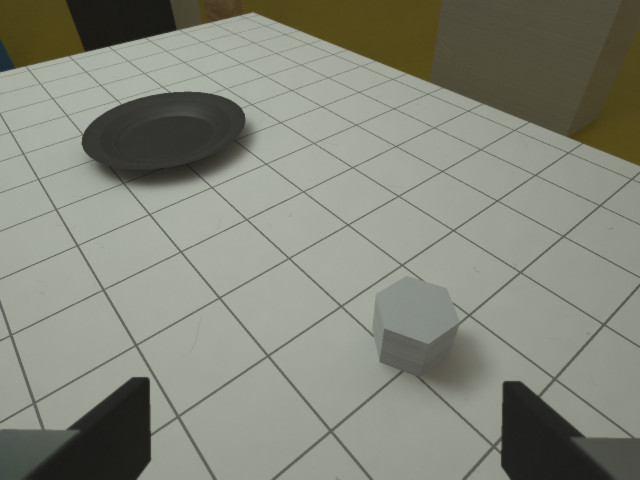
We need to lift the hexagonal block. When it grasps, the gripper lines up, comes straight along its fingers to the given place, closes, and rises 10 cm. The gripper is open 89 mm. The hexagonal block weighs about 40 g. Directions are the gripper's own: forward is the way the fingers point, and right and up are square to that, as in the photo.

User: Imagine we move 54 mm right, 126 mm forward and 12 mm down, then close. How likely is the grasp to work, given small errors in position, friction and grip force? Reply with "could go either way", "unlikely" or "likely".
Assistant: likely
